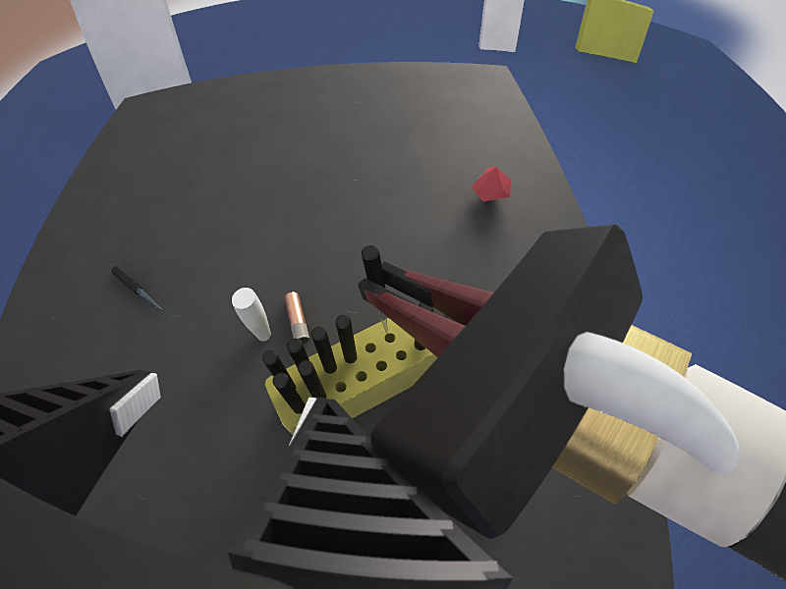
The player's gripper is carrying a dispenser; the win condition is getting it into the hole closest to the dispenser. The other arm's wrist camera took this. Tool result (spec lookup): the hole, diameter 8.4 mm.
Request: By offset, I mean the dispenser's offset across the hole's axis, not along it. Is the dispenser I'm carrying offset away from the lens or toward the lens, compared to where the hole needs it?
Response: It's offset away from the lens.
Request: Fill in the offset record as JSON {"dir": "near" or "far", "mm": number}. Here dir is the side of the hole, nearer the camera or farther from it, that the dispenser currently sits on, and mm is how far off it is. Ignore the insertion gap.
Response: {"dir": "far", "mm": 2.3}
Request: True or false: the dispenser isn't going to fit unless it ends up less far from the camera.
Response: True
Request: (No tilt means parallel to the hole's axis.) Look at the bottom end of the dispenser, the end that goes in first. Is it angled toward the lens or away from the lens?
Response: away
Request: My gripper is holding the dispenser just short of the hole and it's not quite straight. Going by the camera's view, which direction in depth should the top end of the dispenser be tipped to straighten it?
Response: Away from the camera
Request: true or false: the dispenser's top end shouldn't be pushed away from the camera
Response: false
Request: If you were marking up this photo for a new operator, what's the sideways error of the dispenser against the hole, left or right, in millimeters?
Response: Left, 2.5 mm
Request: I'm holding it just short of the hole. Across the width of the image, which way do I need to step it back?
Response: To the right.
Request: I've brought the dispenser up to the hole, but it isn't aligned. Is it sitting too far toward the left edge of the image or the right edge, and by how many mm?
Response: The left edge, 2.5 mm
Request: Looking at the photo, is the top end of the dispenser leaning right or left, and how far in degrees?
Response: Left, 5°
